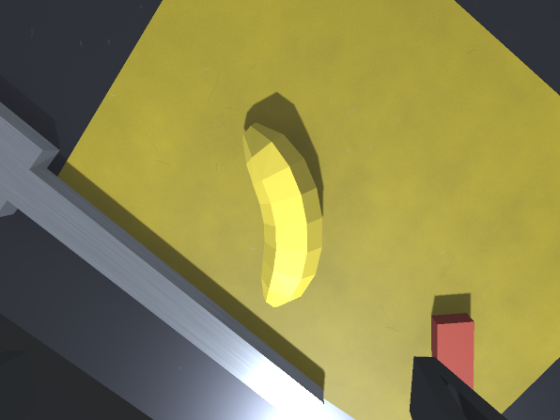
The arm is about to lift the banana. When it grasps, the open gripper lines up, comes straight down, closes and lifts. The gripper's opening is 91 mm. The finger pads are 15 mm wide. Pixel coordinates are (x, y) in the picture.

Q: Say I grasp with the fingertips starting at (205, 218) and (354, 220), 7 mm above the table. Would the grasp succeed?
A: Yes
